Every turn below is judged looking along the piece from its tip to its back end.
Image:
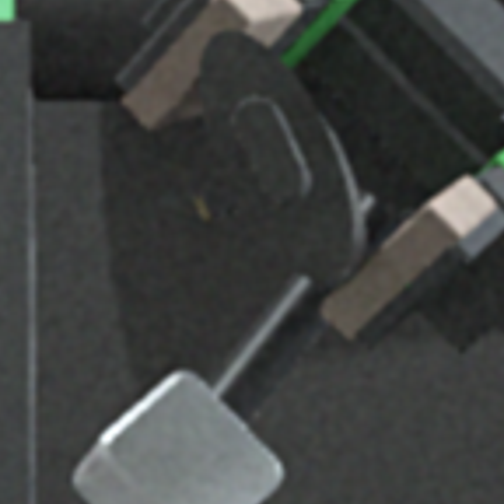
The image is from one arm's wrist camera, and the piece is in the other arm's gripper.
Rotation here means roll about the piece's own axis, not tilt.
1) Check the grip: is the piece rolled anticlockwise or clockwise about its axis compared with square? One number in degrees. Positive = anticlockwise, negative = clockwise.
-18.6
